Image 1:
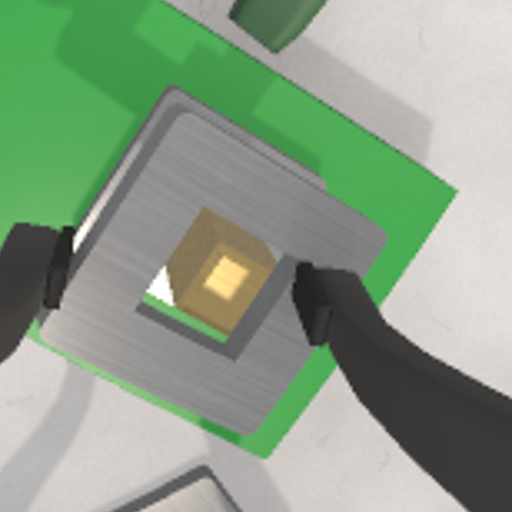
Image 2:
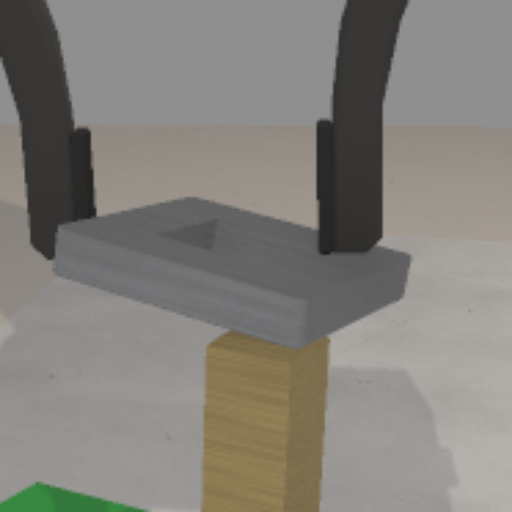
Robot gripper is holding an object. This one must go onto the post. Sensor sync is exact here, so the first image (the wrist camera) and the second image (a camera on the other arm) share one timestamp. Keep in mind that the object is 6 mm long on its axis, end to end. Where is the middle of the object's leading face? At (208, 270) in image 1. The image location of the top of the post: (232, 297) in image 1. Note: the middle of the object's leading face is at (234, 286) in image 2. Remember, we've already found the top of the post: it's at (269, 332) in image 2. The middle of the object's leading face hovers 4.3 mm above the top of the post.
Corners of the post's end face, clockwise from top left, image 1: (223, 256), (275, 286), (240, 336), (188, 307)
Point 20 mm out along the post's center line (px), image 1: (256, 360)
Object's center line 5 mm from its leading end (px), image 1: (218, 284)
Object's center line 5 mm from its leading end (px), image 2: (240, 248)
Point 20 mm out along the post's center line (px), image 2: (276, 171)
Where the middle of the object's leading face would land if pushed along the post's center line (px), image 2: (233, 319)
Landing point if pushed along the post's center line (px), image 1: (204, 259)
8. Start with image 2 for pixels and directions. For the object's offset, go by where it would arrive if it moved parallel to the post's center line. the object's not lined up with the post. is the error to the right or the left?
to the left
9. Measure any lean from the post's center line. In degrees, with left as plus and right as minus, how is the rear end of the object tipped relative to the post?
-7°
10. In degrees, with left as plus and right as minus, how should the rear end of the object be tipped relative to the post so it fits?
+7°
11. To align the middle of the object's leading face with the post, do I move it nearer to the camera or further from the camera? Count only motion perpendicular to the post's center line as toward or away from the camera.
Nearer
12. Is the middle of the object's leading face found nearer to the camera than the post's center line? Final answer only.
No
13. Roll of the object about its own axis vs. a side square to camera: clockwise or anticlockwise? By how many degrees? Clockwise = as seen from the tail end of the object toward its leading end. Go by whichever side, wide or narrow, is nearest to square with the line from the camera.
Clockwise, 25°
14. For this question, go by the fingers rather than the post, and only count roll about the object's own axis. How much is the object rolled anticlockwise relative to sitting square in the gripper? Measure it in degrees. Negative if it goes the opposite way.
-24
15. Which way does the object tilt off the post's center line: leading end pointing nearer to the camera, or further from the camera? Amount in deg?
Further, 1°
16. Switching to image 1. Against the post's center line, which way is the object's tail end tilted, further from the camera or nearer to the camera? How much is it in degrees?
Further, 4°
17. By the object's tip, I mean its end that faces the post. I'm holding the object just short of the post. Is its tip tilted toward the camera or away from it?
Toward the camera.
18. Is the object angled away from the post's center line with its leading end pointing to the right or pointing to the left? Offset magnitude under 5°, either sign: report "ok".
Left
